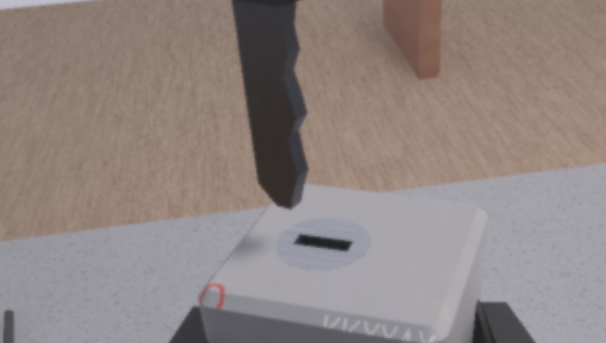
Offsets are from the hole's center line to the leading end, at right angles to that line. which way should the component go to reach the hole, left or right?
right
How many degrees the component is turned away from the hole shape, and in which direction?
14° clockwise
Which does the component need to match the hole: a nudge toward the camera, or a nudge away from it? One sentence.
It needs a nudge toward the camera.
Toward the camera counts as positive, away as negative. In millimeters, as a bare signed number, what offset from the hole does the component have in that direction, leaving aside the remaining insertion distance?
-1.2
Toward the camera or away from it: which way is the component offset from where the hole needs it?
Away
